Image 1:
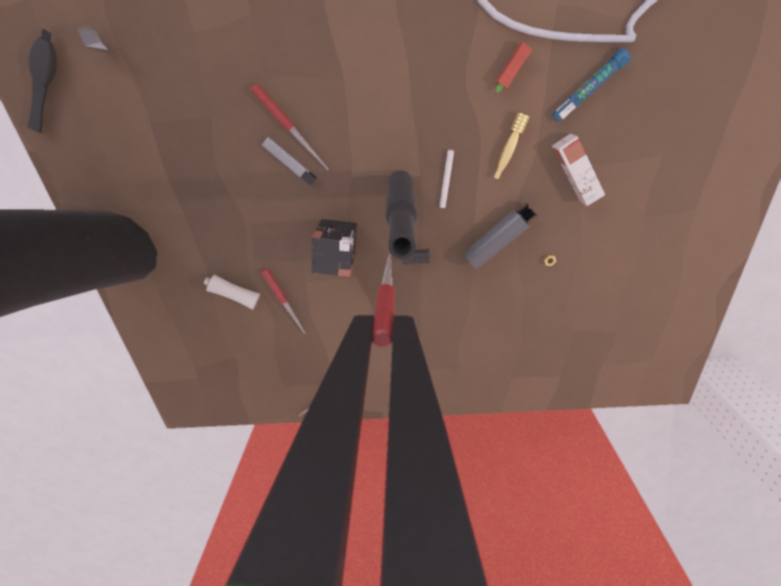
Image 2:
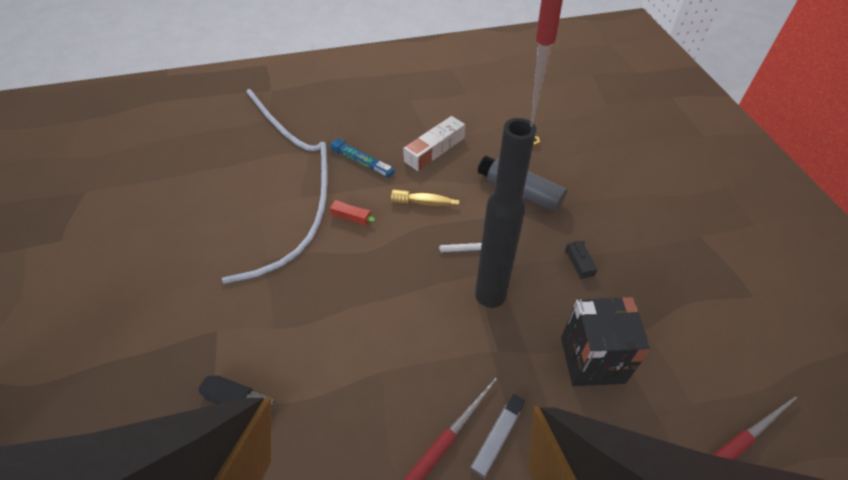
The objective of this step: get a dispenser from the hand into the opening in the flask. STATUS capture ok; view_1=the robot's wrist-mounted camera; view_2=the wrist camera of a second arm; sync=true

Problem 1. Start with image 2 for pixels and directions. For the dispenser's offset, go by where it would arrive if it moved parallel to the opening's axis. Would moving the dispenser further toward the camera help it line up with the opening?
No
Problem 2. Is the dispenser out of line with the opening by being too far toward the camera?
Yes
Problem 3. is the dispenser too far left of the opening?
no
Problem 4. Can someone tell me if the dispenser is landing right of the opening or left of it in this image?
It's landing right of it.
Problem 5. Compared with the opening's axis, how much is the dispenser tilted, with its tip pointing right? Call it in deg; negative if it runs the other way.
2
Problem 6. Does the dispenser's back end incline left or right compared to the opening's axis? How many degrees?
2° left
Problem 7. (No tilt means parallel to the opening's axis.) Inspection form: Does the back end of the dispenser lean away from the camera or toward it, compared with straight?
The back end leans 2° toward the camera.
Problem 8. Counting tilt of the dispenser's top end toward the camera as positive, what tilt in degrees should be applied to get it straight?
-2°
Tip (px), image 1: x=389, y=255
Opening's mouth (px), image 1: x=402, y=246
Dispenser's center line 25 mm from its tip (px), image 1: x=387, y=274
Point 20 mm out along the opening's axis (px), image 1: x=402, y=261
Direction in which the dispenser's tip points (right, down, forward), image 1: [0.02, -0.46, 0.89]
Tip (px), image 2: x=531, y=126
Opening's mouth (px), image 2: x=520, y=128
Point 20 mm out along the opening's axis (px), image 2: x=526, y=91
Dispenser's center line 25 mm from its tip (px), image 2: x=539, y=79
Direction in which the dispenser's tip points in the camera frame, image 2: [0.04, 0.61, 0.79]
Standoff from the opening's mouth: 6.2 mm
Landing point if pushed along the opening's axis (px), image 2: x=529, y=137
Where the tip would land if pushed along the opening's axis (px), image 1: x=389, y=250
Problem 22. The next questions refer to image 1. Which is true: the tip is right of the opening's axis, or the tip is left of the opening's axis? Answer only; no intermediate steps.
Left
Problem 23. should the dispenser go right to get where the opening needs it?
yes
